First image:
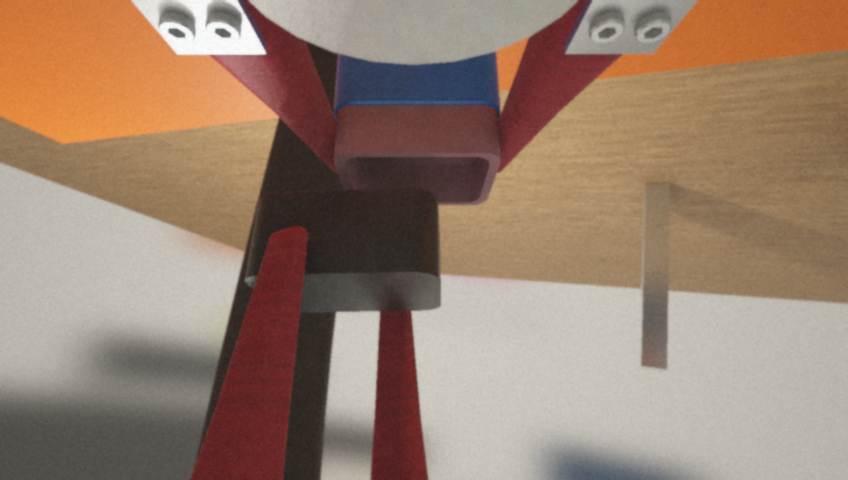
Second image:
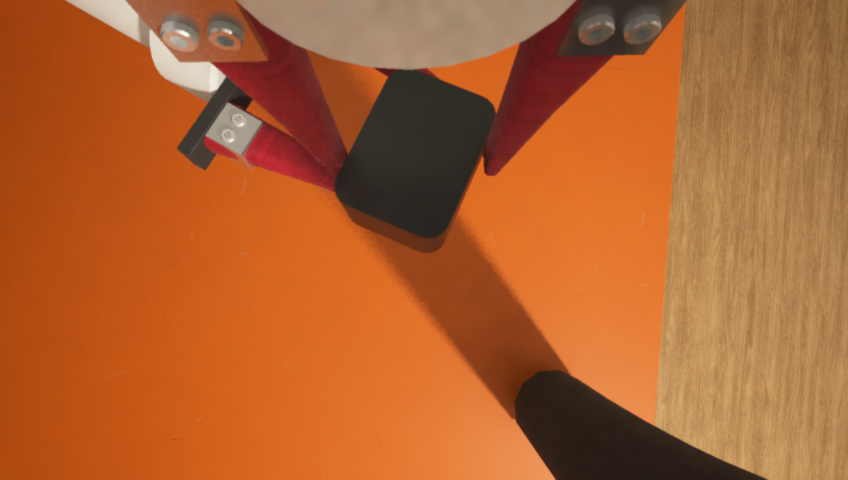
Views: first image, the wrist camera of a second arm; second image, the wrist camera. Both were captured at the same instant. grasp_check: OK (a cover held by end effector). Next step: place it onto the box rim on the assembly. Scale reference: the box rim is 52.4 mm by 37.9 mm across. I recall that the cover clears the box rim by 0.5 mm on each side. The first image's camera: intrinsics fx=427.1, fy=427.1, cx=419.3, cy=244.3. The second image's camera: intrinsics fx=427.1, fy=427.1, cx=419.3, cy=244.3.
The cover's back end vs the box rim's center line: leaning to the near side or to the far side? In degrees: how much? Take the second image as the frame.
1.2 deg to the far side
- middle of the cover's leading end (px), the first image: [356, 221]
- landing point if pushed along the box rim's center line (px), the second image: [415, 186]
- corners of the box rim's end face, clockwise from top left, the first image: [330, 153], [503, 153], [485, 205], [349, 205]
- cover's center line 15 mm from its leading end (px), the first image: [353, 262]

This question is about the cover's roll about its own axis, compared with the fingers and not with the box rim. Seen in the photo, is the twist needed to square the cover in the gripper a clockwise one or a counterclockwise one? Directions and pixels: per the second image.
It's a counterclockwise twist.

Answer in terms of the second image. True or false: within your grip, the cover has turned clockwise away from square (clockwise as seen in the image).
True
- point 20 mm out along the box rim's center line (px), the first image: [417, 236]
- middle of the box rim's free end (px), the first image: [417, 182]
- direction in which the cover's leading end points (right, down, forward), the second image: [0.00, 0.21, 0.98]
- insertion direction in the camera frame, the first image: [0.00, -0.95, 0.33]
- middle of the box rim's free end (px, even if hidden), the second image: [430, 144]
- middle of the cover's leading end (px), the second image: [417, 177]

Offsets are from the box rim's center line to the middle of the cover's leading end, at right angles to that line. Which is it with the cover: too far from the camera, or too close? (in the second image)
Too close to the camera, 20.9 mm.
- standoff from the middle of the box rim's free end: 12.9 mm

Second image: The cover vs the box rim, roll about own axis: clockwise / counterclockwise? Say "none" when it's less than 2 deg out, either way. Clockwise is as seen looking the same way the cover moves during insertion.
counterclockwise

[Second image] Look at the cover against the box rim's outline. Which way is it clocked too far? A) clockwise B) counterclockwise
B

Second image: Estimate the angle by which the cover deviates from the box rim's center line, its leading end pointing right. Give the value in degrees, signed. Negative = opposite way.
3.9

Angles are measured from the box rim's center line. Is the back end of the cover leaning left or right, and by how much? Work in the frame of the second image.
Left, 3.9°
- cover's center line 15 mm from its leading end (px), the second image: [416, 162]
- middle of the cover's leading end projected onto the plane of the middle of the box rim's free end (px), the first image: [358, 187]

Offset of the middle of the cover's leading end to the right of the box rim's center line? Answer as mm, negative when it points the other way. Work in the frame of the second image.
-2.8

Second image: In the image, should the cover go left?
No
